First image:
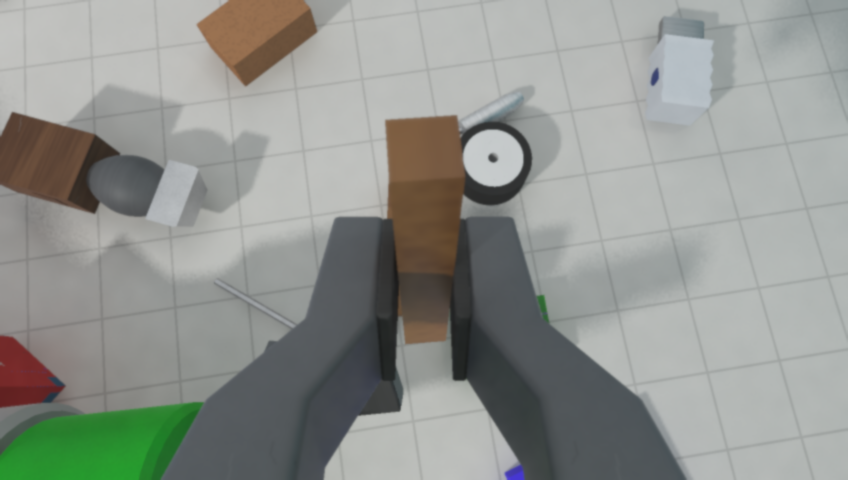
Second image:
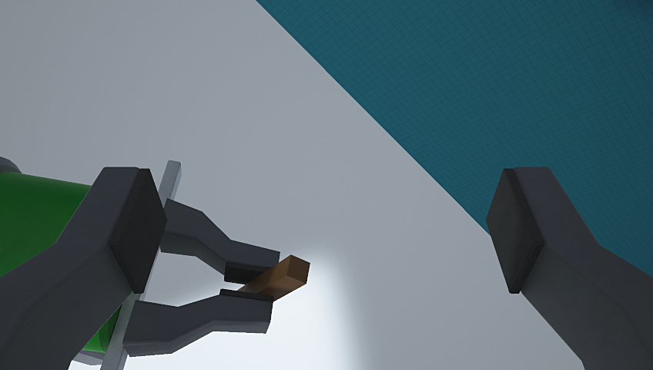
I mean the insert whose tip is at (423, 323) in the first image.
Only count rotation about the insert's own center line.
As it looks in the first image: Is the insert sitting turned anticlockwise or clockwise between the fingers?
anticlockwise
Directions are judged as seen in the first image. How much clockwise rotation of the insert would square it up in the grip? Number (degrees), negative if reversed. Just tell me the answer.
+4.7
